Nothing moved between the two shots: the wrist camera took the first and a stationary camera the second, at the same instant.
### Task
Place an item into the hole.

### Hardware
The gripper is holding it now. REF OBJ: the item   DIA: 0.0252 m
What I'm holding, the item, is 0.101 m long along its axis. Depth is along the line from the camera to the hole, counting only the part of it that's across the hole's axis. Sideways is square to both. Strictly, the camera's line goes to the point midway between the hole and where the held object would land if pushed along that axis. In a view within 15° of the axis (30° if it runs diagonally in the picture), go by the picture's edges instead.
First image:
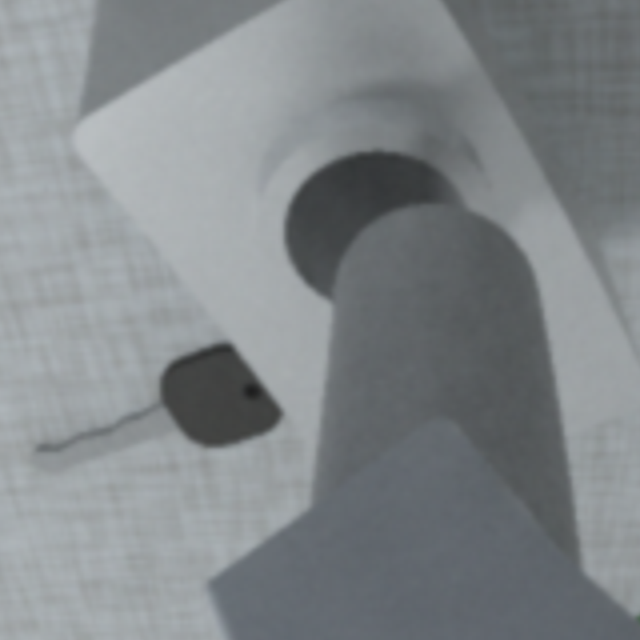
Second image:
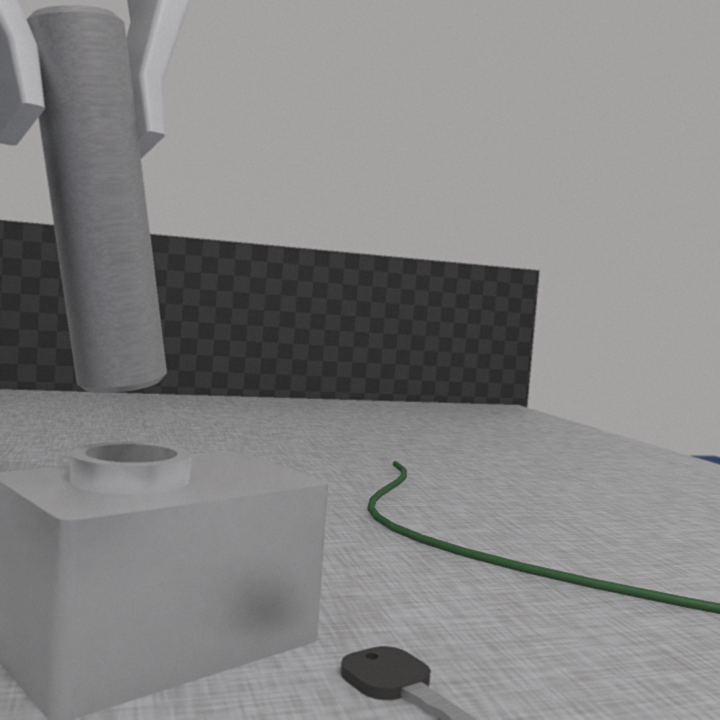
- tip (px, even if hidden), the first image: [437, 295]
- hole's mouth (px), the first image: [378, 234]
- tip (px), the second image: [123, 383]
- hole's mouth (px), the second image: [132, 452]
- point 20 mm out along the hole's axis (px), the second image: [135, 384]
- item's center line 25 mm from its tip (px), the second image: [112, 299]
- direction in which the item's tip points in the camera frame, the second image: [0.07, 0.98, 0.20]
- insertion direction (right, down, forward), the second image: [-0.07, 0.99, 0.07]
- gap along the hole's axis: 19.2 mm
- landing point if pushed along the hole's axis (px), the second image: [120, 448]
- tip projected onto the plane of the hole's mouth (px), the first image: [420, 211]
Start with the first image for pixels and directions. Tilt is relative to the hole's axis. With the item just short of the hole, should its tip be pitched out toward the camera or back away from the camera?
Out toward the camera
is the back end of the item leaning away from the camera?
no
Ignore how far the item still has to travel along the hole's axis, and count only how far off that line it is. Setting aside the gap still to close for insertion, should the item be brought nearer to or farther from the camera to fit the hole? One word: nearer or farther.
farther
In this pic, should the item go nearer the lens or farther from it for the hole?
Farther
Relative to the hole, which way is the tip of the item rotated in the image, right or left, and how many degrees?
Right, 4 degrees
